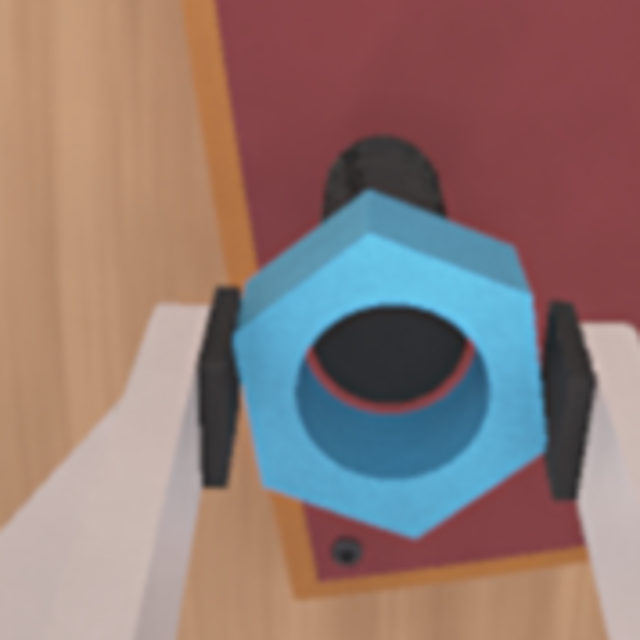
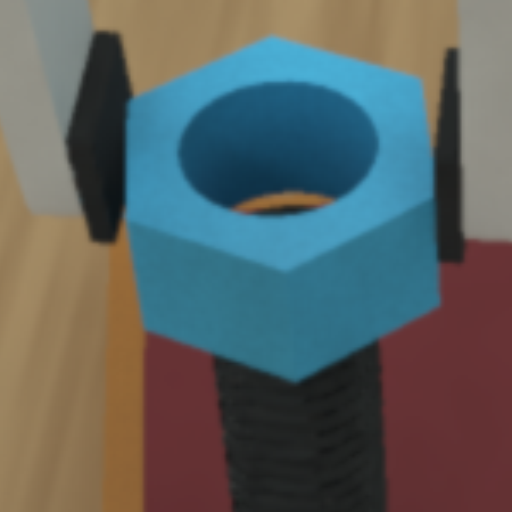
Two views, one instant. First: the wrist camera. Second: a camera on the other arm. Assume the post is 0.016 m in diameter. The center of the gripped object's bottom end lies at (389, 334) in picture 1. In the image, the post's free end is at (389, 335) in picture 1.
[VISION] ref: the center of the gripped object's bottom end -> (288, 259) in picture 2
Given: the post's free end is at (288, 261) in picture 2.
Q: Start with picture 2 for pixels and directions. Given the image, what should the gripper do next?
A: It's lined up and straight, so push it straight on.
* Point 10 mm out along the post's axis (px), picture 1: (391, 378)
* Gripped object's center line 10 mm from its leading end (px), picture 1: (392, 377)
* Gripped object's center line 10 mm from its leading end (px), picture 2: (281, 177)
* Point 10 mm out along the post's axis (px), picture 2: (280, 179)
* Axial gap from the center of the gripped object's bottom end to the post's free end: 0.2 mm
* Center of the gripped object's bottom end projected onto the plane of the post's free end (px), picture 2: (288, 260)
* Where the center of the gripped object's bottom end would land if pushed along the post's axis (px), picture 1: (389, 334)
